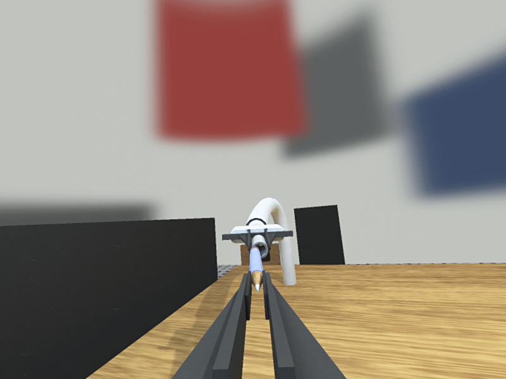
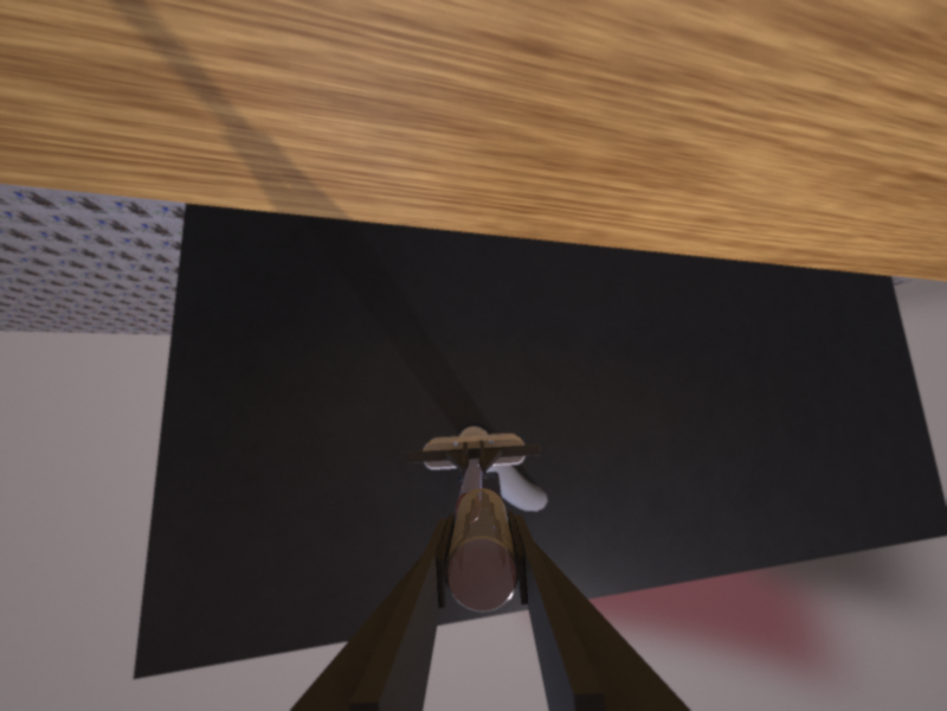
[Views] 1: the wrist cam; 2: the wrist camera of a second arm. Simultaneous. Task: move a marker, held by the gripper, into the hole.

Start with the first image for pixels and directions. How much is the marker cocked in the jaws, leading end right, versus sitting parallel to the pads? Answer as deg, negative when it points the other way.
-2
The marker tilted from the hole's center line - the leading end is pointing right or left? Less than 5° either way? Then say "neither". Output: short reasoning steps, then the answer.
Leading end at (254, 251)
50 mm back along its center line: (255, 263)
If it were straight, that would be at (255, 264)
The difference has a component of 0.4 px right
At about 1.09 px/mm, that's 0.4 / 1.09 = 0.4 mm
Its rear end leans asin(0.4 / 50) = 0° that way
Answer: neither
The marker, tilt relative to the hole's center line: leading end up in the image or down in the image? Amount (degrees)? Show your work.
Leading end at (254, 251)
50 mm back along its center line: (255, 263)
If it were straight, that would be at (255, 264)
The difference has a component of 1.1 px up in the image
At about 1.11 px/mm, that's 1.1 / 1.11 = 1.0 mm
Its rear end leans asin(1.0 / 50) = 1° that way, so its leading end points down in the image
Answer: 1° down
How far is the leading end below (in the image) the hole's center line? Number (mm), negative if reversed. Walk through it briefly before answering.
Leading end at (254, 251), hole at (259, 250)
Gap along the axis ≈ 5.0 mm
Pushed straight in, it lands at (254, 249)
Its miss has a component of 0.2 px up in the image
Scale that way ≈ 0.84 px/mm
Offset = 0.2 / 0.84 = 0.2 mm
Answer: -0.2
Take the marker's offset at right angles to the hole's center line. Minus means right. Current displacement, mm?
6.3 mm
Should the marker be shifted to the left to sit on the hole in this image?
No
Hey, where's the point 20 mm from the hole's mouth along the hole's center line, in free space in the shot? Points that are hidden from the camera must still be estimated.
(260, 254)
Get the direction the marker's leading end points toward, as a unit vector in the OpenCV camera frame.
[-0.01, 0.08, 1.00]
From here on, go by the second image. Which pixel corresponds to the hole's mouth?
(481, 512)
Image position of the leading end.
(467, 511)
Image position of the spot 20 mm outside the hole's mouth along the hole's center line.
(481, 499)
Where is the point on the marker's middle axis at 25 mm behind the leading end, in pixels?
(470, 496)
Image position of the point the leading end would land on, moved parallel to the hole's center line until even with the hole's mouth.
(467, 515)
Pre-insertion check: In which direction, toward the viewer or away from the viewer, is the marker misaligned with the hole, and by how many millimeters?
Away from the viewer, 1.4 mm
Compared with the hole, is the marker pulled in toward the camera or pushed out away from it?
Pushed out
